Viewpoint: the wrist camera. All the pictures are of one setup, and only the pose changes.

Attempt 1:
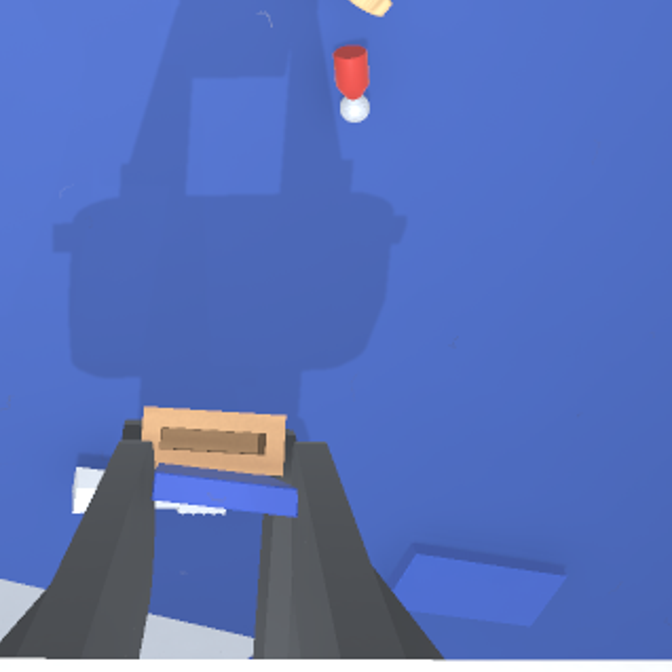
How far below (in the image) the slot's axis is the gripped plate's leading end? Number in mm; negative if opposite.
7
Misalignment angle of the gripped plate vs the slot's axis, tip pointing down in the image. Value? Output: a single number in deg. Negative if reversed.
0
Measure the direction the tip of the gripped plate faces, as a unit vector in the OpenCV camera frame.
[-0.07, 0.24, 0.97]

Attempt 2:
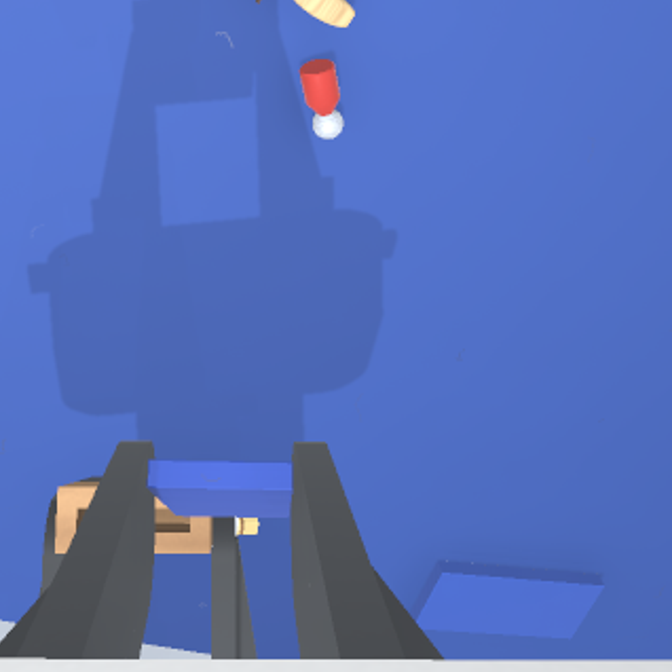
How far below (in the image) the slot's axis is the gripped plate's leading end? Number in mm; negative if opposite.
-2
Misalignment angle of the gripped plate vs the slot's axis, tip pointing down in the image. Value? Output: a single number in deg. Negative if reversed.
9
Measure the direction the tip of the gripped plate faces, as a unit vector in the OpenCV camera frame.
[0.03, 0.38, 0.92]

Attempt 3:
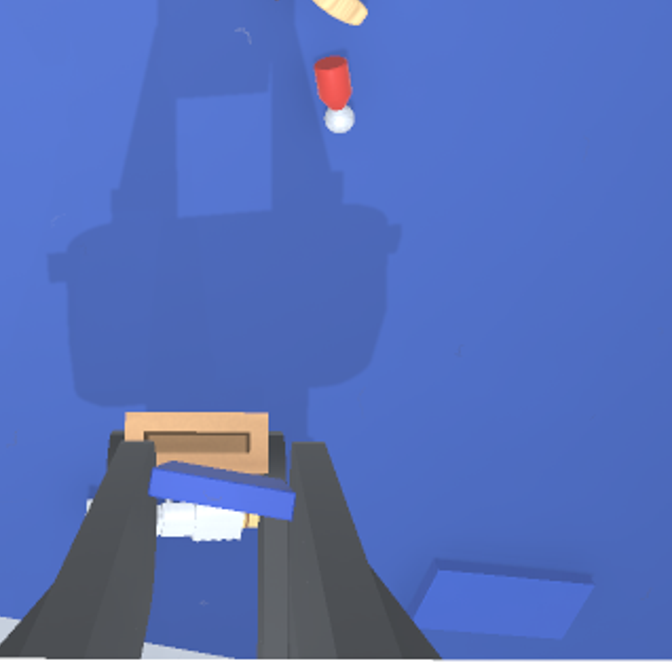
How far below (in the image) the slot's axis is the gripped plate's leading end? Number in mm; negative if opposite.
7
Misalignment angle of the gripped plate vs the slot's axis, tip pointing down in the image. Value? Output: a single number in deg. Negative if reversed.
-2
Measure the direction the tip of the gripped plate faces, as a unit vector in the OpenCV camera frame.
[-0.01, 0.24, 0.97]

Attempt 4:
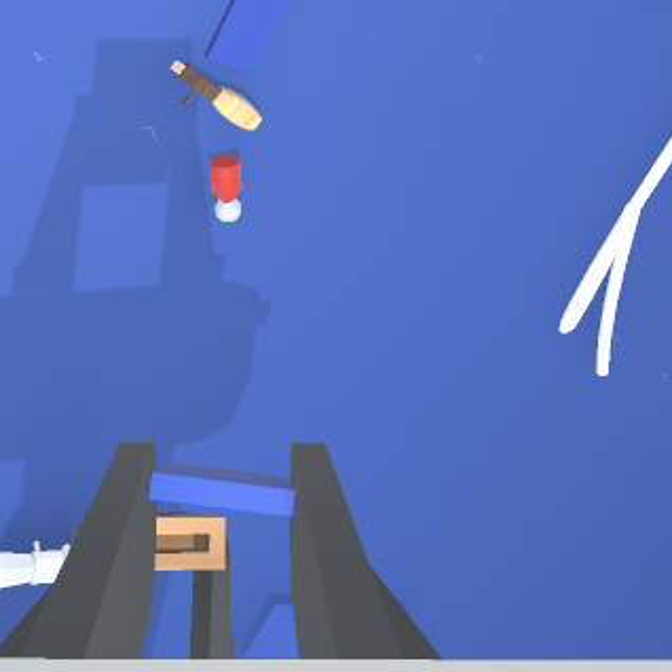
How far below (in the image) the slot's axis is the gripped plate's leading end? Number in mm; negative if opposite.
-14
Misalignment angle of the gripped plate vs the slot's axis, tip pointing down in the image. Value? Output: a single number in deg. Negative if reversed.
-2
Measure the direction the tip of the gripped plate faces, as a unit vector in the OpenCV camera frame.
[-0.01, 0.24, 0.97]

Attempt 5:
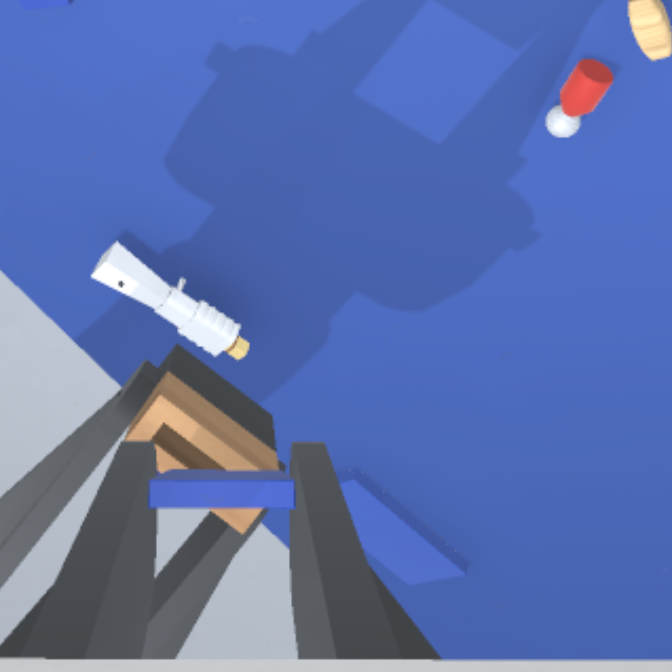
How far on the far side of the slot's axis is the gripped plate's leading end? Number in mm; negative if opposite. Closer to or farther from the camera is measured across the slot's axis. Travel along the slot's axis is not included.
2
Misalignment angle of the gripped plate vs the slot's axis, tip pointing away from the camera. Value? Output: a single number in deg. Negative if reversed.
16
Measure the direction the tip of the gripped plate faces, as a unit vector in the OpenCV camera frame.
[-0.01, 0.24, 0.97]

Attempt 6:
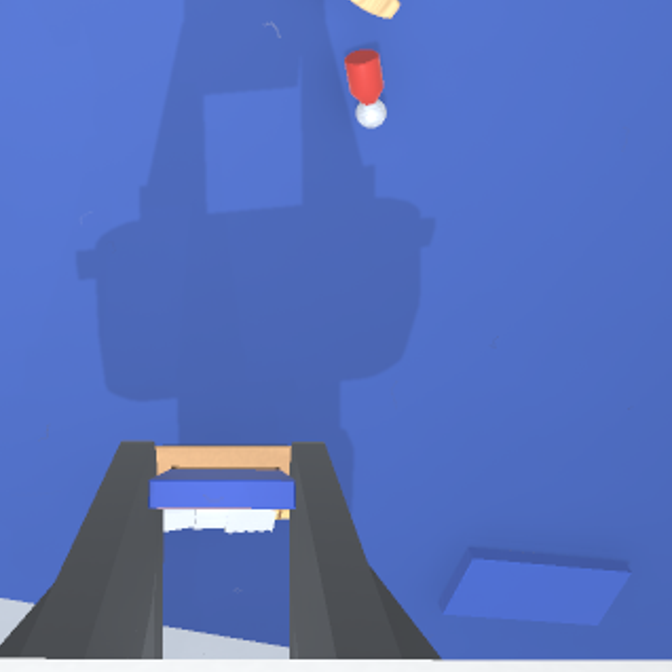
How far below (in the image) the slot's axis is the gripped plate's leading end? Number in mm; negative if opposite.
0
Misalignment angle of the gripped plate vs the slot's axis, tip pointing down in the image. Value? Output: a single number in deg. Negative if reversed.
0
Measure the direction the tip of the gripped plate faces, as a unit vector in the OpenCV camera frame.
[-0.01, 0.24, 0.97]

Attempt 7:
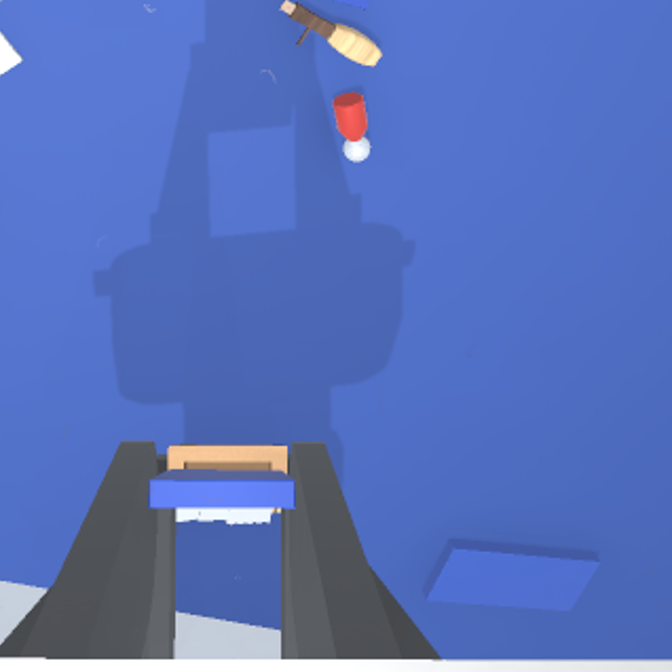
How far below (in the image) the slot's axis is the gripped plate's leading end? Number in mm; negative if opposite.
0
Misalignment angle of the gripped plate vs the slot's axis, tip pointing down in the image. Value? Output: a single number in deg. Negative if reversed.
0
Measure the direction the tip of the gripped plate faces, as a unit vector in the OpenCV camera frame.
[-0.01, 0.24, 0.97]

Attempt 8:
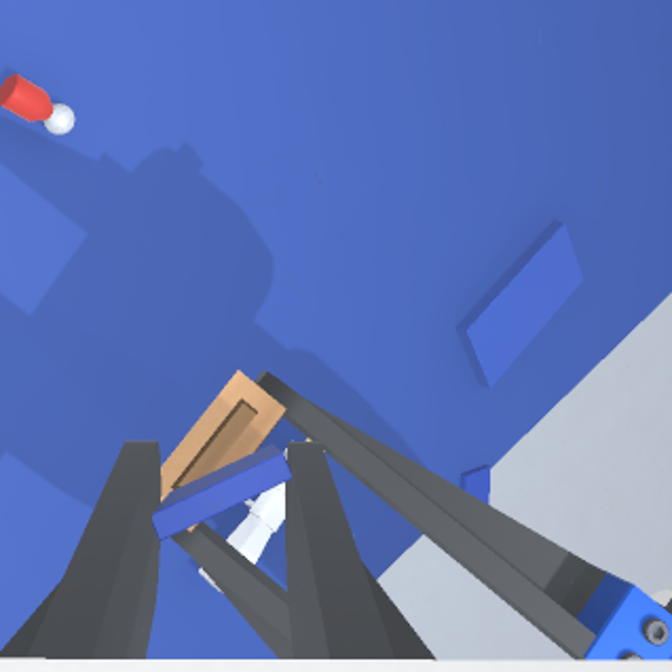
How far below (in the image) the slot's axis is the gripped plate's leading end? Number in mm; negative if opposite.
5
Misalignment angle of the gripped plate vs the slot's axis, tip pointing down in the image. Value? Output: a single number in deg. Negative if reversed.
-2
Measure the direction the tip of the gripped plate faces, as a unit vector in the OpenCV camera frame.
[-0.01, 0.23, 0.97]
